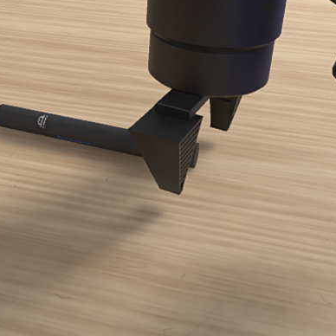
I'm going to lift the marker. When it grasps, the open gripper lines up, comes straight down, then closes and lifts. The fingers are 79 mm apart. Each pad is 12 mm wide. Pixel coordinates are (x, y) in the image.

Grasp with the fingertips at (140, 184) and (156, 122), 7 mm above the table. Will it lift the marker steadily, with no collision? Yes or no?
Yes
